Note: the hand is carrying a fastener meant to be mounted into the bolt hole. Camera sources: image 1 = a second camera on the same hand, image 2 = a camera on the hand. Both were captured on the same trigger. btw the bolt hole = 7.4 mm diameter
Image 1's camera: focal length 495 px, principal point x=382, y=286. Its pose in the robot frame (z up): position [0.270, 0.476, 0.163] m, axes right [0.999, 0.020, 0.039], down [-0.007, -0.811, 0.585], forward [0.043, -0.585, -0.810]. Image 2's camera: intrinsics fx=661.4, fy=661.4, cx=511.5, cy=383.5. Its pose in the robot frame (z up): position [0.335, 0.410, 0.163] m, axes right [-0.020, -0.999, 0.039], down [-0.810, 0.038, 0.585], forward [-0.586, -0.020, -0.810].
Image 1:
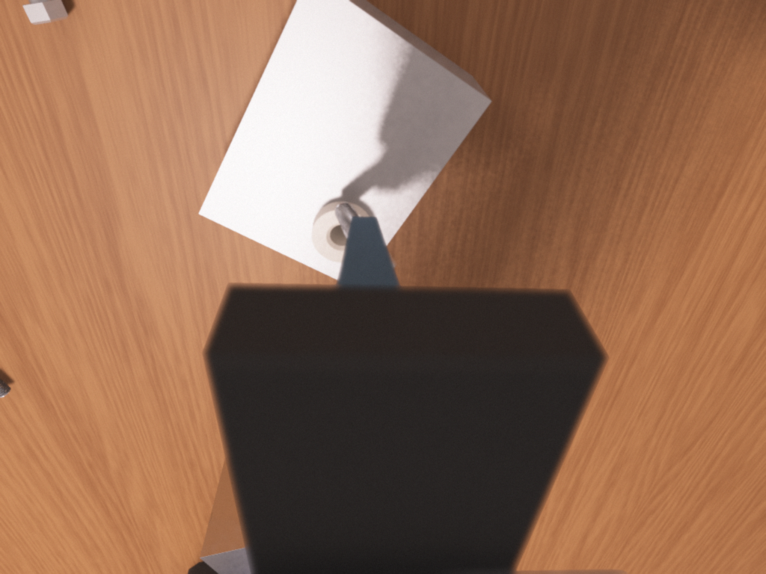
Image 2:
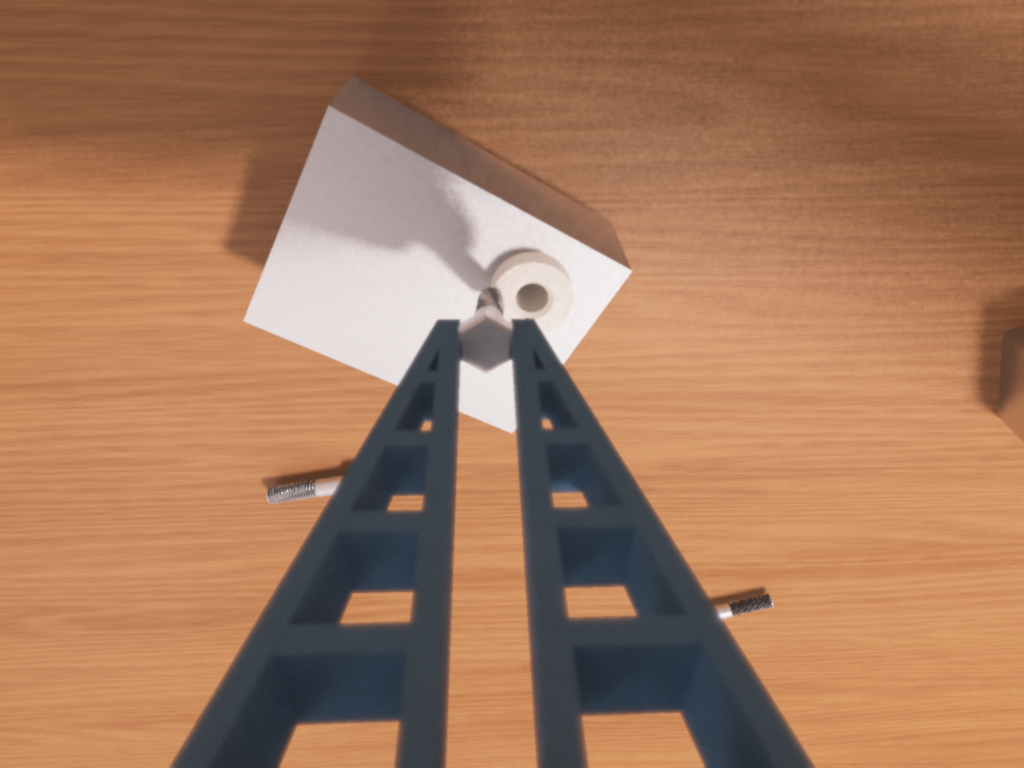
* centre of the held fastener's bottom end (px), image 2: x=491, y=299
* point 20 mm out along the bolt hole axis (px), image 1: x=339, y=274
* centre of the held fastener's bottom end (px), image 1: x=344, y=211
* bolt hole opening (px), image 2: x=532, y=300
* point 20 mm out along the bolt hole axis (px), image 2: x=538, y=349
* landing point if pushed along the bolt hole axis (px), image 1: x=344, y=209
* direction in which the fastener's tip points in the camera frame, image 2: [0.00, -0.36, 0.93]
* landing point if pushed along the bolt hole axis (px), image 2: x=491, y=298
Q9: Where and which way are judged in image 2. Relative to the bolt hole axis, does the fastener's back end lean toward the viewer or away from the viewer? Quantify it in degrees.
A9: toward, 15 degrees
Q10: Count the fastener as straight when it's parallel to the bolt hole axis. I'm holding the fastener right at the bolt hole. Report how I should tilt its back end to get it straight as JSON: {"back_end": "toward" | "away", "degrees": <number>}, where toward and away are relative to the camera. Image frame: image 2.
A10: {"back_end": "away", "degrees": 15}
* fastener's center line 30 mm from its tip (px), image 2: x=485, y=341
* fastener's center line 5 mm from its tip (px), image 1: x=348, y=218
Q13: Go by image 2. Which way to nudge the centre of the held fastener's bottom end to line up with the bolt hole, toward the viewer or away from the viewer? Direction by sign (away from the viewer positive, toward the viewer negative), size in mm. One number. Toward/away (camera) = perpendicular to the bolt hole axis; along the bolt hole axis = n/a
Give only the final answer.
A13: 1.4
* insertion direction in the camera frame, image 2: [-0.04, -0.59, 0.81]
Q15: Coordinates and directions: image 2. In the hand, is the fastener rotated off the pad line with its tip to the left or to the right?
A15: right
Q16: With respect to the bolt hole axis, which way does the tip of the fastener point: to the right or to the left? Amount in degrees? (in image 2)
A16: right, 1 degree
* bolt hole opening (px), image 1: x=342, y=237
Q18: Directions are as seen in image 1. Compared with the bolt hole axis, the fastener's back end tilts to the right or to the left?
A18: right
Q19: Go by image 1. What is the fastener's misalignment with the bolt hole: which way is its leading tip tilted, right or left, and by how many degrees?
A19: Left, 14 degrees
